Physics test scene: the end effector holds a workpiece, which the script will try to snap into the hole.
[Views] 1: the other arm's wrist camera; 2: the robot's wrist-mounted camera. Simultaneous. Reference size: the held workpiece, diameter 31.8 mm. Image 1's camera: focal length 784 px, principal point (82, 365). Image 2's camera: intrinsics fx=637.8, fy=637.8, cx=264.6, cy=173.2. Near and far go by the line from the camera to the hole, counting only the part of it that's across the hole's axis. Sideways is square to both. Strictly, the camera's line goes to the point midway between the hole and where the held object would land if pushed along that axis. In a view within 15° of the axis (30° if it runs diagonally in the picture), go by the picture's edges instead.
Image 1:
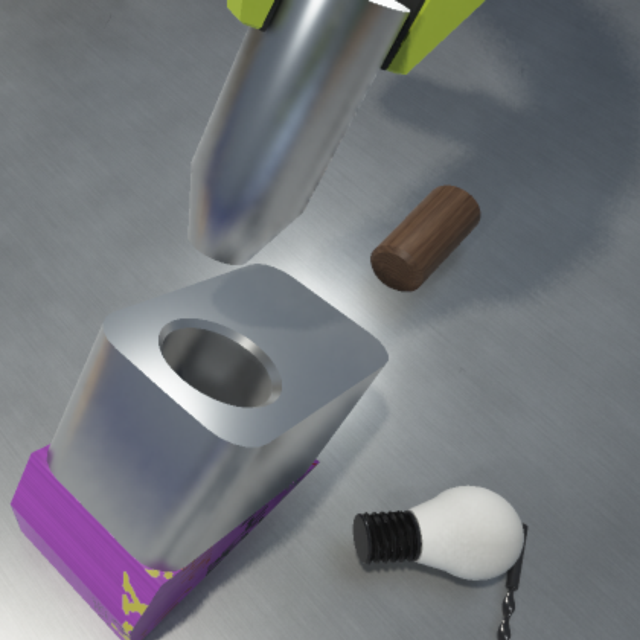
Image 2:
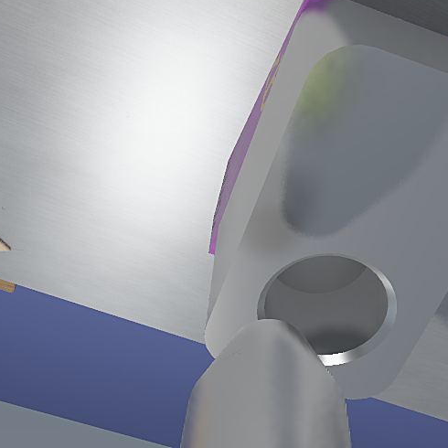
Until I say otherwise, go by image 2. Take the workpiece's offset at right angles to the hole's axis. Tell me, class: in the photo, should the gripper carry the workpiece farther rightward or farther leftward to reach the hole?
It should carry it farther rightward.

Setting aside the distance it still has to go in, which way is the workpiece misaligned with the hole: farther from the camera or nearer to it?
Nearer

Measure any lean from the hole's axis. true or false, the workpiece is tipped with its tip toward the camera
false

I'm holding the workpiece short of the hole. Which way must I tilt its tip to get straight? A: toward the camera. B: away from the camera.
A

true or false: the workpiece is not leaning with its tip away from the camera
false
